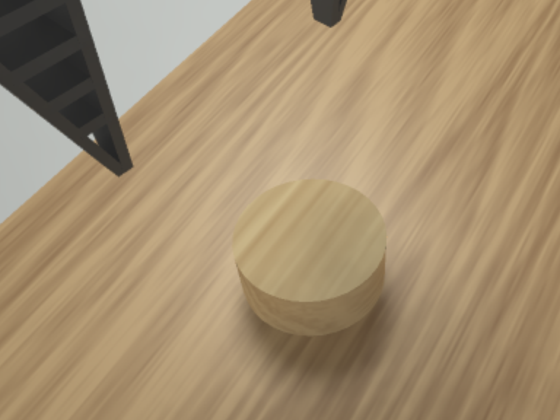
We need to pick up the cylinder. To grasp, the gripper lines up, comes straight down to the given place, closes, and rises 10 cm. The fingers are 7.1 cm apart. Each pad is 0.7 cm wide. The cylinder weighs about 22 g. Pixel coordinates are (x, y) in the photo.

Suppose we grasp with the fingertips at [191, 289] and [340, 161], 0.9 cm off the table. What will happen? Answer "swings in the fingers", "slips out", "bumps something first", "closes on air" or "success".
slips out
